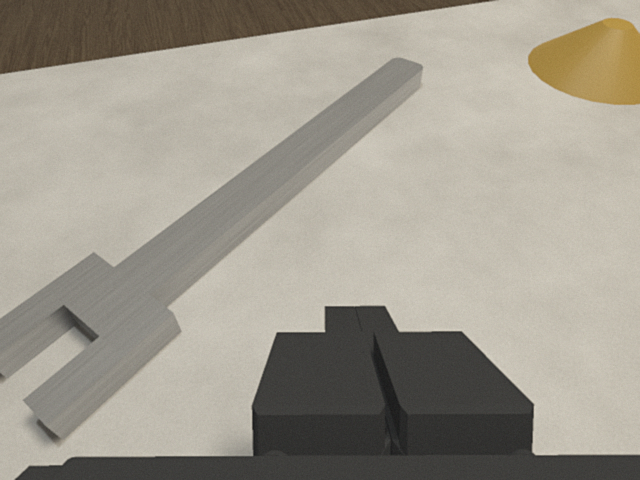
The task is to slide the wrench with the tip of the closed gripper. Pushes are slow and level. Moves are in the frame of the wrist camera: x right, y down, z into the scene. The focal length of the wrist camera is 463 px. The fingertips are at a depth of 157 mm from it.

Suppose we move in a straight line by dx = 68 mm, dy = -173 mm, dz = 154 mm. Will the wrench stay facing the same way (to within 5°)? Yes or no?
Yes
